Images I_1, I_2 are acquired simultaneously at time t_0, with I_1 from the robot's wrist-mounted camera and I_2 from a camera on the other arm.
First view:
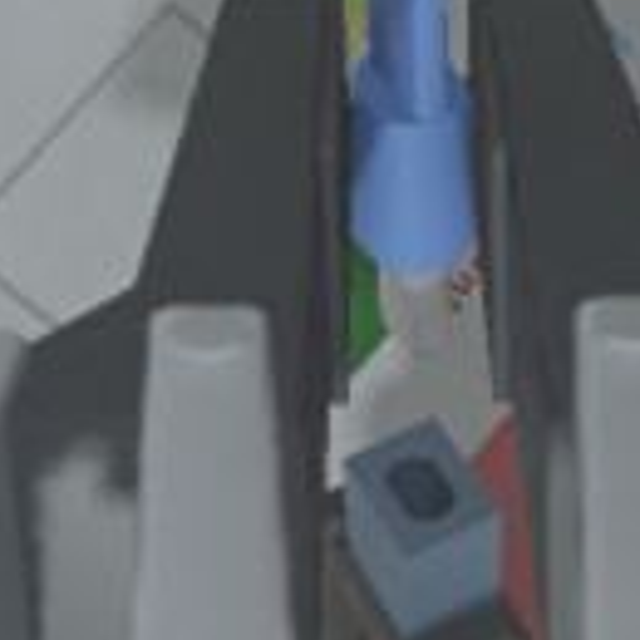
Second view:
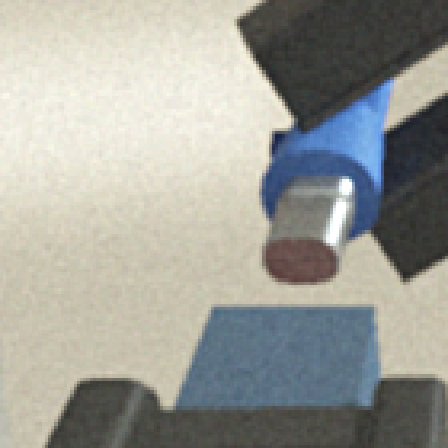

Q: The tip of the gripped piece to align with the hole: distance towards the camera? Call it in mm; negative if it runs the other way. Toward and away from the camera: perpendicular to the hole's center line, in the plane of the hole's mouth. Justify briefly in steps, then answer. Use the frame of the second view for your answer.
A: The second view: tip at (300, 261), hole at (300, 361)
The first view: tip at (415, 323), hole at (420, 485)
Let g be the gap along the axis, d the offset away from the second view's camera, and s the offset to the right in the second view
s ≈ -2.5 mm
In the second view it looks 9.7 mm out along the axis: 0.56 g - 0.83 d - 0.02 s = 9.7
In the first view it looks 15.2 mm out along the axis: 0.57 g + 0.6 d - 0.56 s = 15.2
Solving: g = 21.3 mm, d = 2.8 mm
Answer: 2.8
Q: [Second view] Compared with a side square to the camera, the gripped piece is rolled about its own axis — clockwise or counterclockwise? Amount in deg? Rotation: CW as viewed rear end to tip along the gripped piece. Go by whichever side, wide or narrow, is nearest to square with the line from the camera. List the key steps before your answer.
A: Across its tip, its midline runs from (261, 261) to (339, 261)
Square to the camera, that would run from (262, 249) to (338, 273)
So it's rolled about 20° clockwise
Answer: 20° clockwise
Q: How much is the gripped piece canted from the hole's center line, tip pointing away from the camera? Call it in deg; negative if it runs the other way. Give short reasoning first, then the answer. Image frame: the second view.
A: Tip at (300, 261)
30 mm back along its center line: (336, 140)
If it were straight, that would be at (336, 140)
The difference has a component of 0.0 px towards the camera
At about 7.74 px/mm, that's 0.0 / 7.74 = 0.0 mm
Its rear end leans asin(0.0 / 30) = 0° that way
Answer: 0
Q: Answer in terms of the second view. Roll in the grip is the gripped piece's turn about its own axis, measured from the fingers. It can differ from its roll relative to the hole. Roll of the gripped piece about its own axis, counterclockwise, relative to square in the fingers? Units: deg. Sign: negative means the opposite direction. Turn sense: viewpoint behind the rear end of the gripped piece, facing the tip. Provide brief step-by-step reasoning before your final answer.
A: Across its tip, its midline runs from (261, 261) to (339, 261)
Square in the fingers, that would run from (267, 277) to (333, 245)
So it's rolled about 28° counterclockwise
Answer: 28
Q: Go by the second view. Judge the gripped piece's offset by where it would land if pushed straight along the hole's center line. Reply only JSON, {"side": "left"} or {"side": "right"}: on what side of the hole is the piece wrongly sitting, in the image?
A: {"side": "left"}
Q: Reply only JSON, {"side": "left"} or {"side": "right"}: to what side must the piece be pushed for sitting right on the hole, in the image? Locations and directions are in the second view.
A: {"side": "right"}
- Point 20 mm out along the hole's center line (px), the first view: (416, 361)
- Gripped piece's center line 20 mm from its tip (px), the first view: (410, 180)
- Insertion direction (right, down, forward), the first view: [0.06, 0.80, 0.60]
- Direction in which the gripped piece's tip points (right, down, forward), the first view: [0.06, 0.80, 0.60]
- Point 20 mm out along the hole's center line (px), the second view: (329, 252)
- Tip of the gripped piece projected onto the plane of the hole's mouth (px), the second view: (265, 378)
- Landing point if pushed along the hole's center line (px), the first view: (419, 455)
